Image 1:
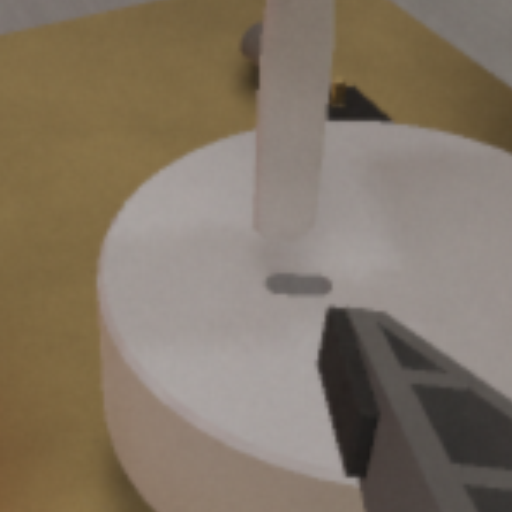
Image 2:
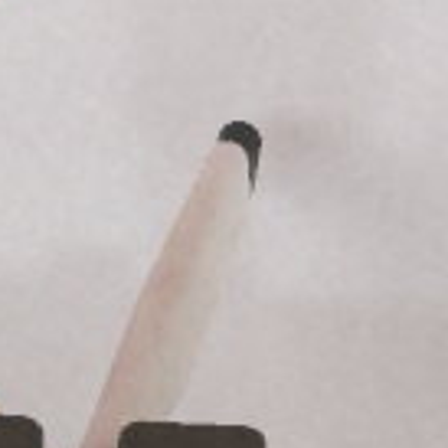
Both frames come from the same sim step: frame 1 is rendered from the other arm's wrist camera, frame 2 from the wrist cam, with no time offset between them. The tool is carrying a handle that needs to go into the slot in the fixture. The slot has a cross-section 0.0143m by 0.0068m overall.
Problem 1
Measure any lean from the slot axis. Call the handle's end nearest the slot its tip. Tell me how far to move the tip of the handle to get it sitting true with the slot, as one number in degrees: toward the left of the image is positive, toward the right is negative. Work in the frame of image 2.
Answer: 4.1°
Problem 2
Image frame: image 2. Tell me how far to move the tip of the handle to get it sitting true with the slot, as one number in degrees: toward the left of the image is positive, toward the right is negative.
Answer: 4.1°
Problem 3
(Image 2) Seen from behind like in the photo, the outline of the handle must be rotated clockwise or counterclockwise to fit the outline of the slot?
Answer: clockwise
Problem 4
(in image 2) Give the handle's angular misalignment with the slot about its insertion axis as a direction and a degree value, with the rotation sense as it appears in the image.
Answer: anticlockwise 12.9 deg
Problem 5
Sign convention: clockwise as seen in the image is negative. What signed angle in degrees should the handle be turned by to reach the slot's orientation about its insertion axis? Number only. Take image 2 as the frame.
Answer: -12.9
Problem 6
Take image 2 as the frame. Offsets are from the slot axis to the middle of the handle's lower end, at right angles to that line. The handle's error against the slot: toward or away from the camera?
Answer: Toward
